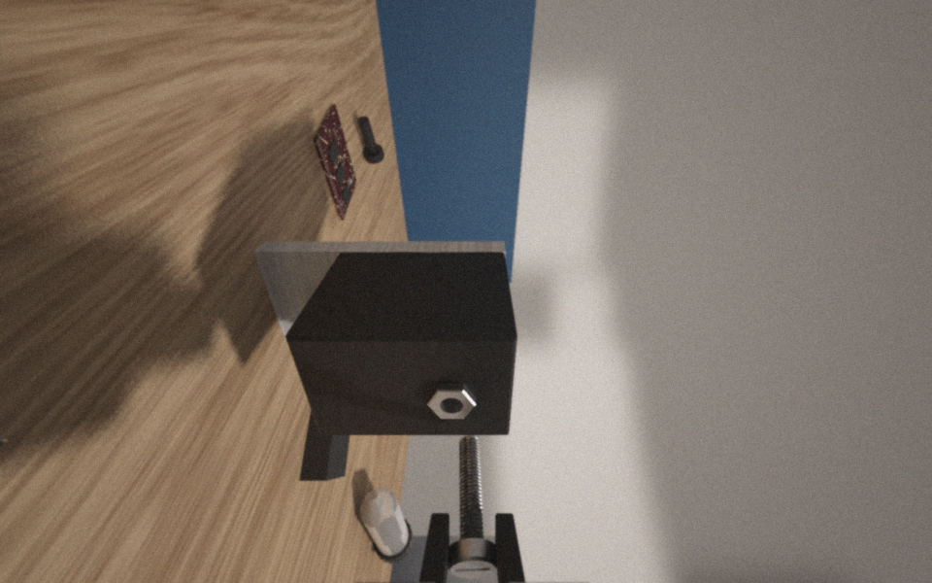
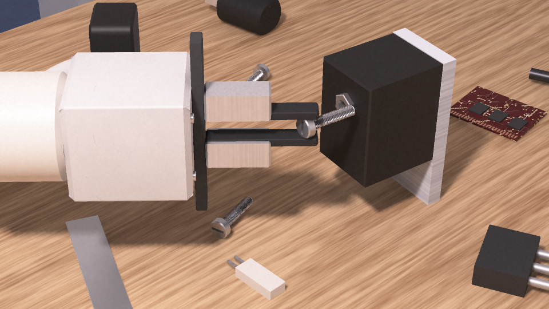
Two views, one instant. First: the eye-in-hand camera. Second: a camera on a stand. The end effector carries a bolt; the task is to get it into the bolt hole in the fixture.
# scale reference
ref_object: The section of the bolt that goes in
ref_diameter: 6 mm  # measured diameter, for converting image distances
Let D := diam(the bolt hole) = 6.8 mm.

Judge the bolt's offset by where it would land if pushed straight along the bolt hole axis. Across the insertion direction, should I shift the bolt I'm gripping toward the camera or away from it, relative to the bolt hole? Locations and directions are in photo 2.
I should shift it away from the camera.
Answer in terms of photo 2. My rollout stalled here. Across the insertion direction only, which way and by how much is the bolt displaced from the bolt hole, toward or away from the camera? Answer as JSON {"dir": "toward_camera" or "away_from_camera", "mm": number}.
{"dir": "toward_camera", "mm": 12}
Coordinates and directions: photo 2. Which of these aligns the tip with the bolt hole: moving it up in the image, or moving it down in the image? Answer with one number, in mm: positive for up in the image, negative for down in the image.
4
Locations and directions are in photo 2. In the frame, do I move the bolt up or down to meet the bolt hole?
up
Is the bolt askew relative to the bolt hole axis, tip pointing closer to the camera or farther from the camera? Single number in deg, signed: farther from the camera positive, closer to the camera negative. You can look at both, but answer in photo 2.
3
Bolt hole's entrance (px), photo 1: (451, 405)
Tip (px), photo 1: (468, 440)
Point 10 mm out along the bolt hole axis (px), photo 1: (449, 436)
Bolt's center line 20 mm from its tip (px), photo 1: (470, 512)
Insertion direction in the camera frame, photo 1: [0.00, -0.54, 0.84]
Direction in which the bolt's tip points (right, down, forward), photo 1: [-0.03, -0.56, 0.82]
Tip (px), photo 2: (351, 110)
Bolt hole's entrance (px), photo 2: (342, 106)
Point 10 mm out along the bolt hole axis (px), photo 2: (327, 111)
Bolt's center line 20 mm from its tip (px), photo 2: (321, 121)
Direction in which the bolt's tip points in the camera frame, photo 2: [0.81, -0.30, 0.51]
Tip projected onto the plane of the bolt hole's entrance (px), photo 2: (356, 108)
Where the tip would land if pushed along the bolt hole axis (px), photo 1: (468, 431)
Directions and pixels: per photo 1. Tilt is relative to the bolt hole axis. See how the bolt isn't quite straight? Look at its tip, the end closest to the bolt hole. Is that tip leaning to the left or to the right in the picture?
Left
